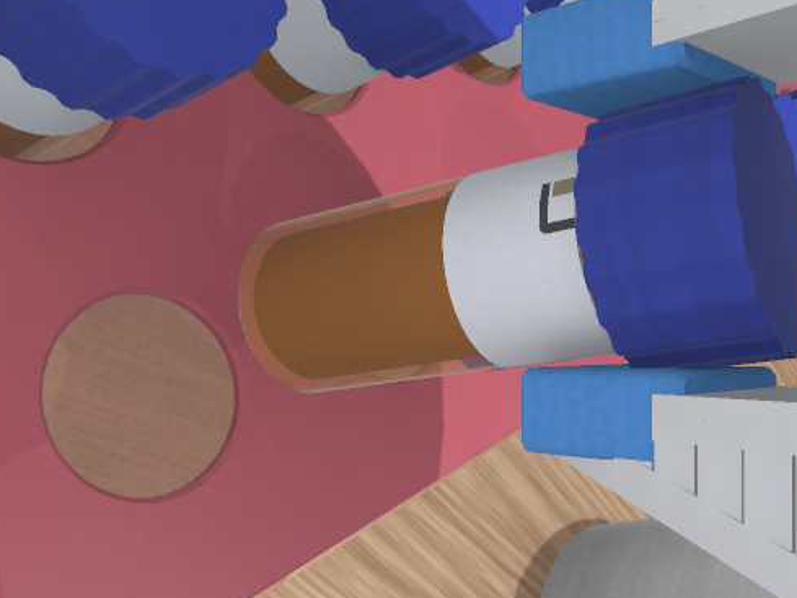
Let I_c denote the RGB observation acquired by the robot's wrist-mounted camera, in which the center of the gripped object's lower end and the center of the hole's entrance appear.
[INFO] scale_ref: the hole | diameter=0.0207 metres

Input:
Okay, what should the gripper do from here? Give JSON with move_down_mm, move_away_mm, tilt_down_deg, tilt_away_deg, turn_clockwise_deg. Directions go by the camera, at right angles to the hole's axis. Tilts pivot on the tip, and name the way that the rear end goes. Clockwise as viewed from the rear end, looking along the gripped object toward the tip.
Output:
{"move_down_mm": 5.5, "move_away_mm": -10.5, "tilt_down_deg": -1, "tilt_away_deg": -12, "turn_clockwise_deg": 0}
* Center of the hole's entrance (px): (151, 393)
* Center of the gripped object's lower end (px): (296, 308)
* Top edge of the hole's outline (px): (129, 293)
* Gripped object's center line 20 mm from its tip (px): (462, 276)
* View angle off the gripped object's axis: 48°
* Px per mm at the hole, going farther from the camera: 9.5
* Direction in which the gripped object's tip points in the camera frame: [-0.87, 0.13, 0.48]
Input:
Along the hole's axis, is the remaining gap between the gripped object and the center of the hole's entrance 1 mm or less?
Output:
No
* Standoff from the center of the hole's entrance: 12.1 mm
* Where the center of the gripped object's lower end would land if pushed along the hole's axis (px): (230, 324)
